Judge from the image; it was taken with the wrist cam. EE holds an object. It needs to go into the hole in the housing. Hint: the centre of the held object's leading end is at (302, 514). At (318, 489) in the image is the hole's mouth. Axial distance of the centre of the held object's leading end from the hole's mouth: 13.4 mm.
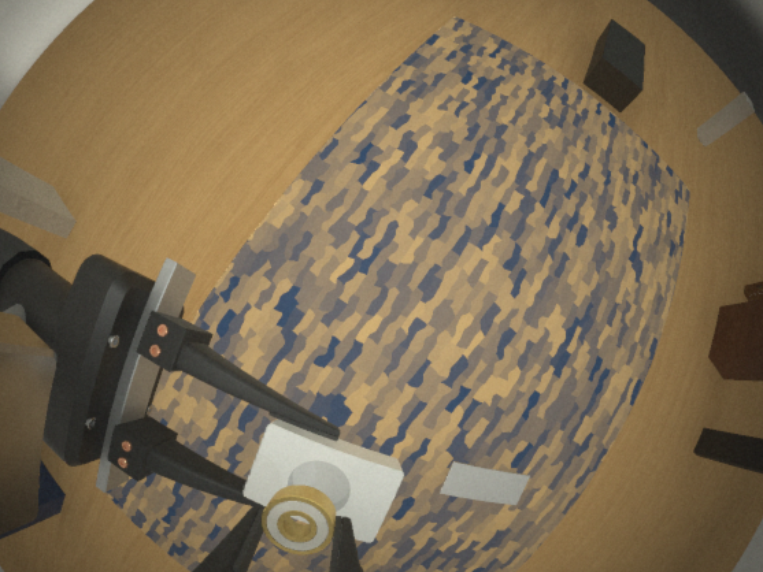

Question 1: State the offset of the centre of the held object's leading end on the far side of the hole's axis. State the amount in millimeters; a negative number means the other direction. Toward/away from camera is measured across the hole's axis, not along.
+4.3

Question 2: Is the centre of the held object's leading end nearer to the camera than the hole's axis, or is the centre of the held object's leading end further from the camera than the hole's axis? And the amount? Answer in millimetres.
4.3 mm further

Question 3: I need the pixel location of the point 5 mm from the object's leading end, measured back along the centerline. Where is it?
(299, 521)

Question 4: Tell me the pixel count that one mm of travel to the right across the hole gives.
3.0

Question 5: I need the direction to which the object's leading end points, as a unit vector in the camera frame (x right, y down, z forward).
[0.01, 0.26, 0.97]

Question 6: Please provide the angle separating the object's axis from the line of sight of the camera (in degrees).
29.0

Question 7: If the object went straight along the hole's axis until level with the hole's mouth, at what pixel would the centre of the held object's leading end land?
(308, 497)
